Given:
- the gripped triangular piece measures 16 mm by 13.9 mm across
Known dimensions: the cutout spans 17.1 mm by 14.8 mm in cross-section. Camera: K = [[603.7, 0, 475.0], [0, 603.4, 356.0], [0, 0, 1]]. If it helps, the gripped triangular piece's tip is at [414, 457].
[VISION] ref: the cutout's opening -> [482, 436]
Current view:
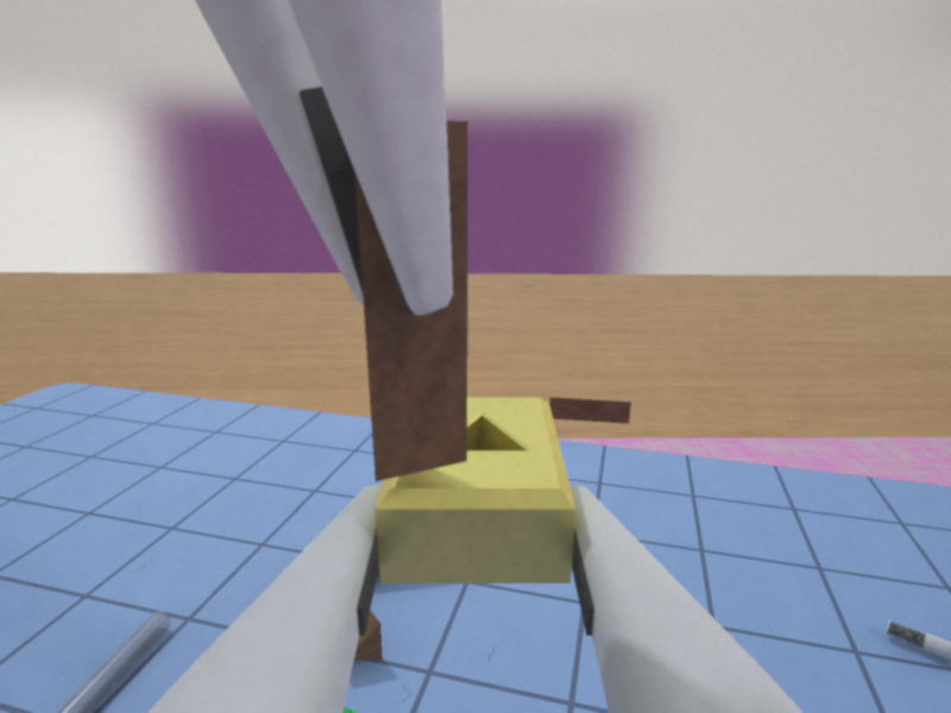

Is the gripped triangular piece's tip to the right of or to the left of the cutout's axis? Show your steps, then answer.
Leading end at [414, 457], cutout at [482, 436]
Gap along the axis ≈ 3.5 mm
Pushed straight in, it lands at [414, 475]
Its miss has a component of 68.2 px to the left
Scale that way ≈ 5.41 px/mm
Offset = 68.2 / 5.41 = 12.6 mm
So: Left

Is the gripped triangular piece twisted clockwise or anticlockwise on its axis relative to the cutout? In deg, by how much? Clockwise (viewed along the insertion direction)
Anticlockwise, 23°

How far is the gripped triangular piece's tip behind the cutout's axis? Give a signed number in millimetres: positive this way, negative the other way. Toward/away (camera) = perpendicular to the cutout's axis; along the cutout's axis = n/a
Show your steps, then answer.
Leading end at [414, 457], cutout at [482, 436]
Gap along the axis ≈ 3.5 mm
Pushed straight in, it lands at [414, 475]
Its miss has a component of 36.8 px toward the viewer
Scale that way ≈ 2.83 px/mm
Offset = 36.8 / 2.83 = 13.0 mm
So: -13.0

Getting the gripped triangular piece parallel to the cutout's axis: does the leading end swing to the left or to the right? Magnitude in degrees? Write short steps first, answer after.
Leading end at [414, 457]
20 mm back along its center line: [410, 349]
If it were straight, that would be at [409, 349]
The difference has a component of 0.7 px to the right
At about 6.28 px/mm, that's 0.7 / 6.28 = 0.1 mm
Its rear end leans asin(0.1 / 20) = 0° that way
So: 0°

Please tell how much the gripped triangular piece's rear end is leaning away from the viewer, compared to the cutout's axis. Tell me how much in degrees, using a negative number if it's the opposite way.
0

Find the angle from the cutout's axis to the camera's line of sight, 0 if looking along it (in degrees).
61°

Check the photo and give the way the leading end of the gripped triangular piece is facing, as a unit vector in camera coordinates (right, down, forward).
[-0.01, 0.93, 0.38]
